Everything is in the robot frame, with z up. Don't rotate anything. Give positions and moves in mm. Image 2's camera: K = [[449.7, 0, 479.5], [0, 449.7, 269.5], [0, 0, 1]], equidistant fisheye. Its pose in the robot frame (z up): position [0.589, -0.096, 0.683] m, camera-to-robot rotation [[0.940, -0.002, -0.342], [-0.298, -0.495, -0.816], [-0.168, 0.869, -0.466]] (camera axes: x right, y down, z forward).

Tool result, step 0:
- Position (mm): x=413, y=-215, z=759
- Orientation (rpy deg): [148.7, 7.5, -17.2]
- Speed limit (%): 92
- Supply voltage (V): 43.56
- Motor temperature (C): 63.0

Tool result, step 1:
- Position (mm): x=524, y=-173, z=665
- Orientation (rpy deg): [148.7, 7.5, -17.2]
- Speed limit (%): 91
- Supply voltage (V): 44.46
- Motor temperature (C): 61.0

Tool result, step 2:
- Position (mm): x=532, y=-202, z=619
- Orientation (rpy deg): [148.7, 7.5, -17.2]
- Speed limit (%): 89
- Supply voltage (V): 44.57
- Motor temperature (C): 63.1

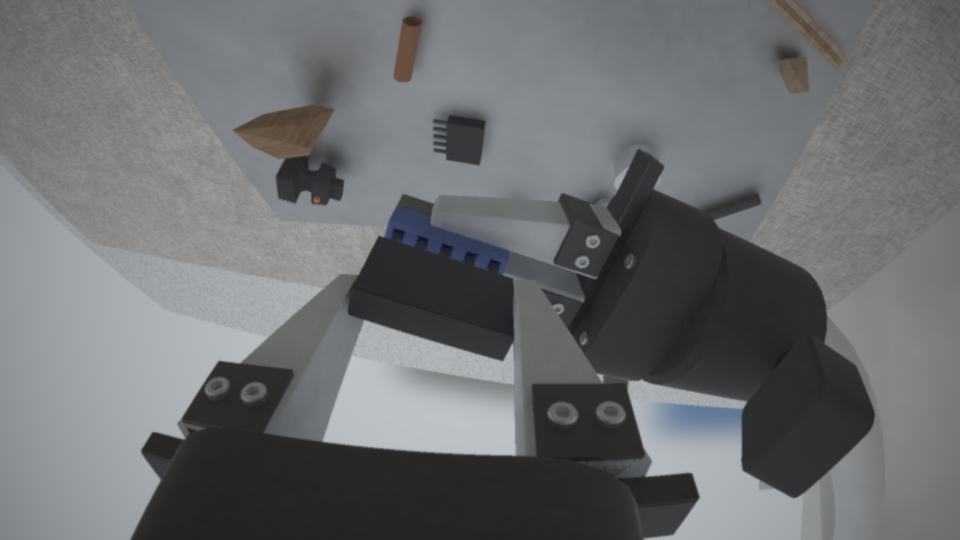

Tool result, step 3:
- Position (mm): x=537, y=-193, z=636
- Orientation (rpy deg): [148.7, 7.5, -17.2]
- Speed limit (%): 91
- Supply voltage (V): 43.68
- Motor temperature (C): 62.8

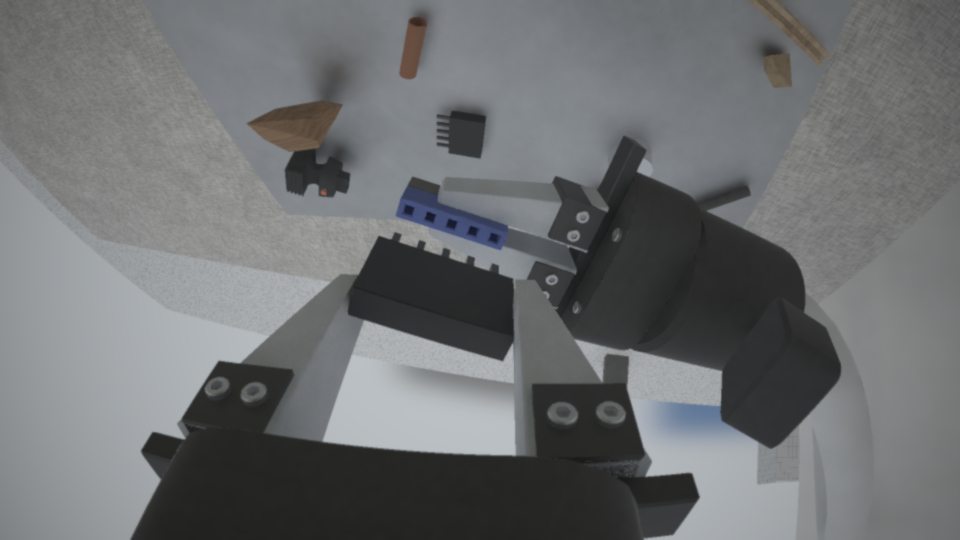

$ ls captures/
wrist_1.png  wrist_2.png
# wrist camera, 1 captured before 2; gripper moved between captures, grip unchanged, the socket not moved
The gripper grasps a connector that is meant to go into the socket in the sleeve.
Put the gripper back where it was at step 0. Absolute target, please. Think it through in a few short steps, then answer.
Now at x=537, y=-193, z=636
Move by x=-124, y=-22, z=123
x: 537 - 124 = 413
y: -193 - 22 = -215
z: 636 + 123 = 759
So: x=413, y=-215, z=759

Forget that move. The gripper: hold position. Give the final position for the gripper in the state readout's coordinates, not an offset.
x=537, y=-193, z=636
